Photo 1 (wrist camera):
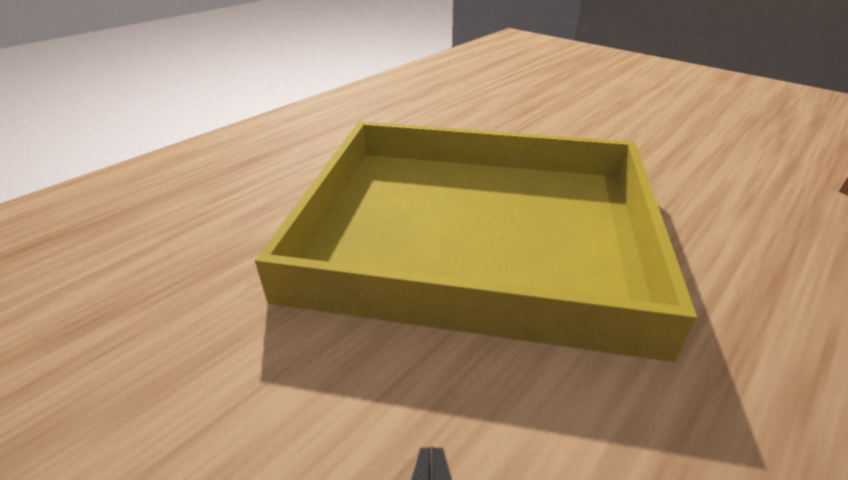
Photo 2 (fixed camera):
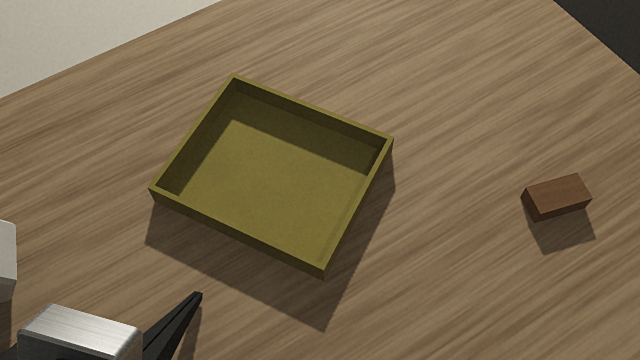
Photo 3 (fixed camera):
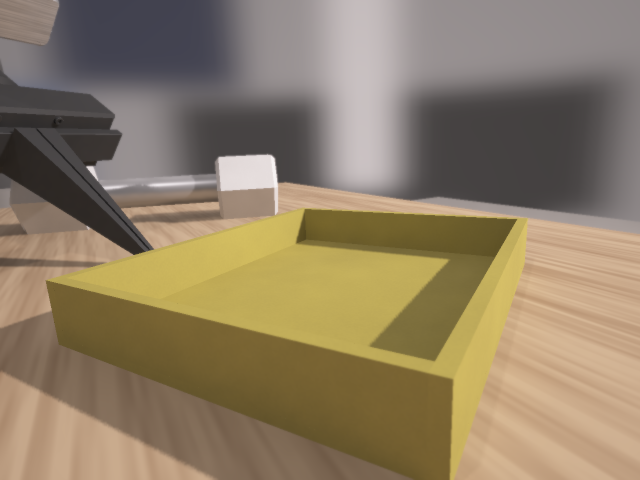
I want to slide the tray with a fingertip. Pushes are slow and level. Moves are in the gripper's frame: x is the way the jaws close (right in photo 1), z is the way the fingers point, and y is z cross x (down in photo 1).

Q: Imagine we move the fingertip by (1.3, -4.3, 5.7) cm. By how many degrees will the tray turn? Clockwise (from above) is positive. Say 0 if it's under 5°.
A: 0
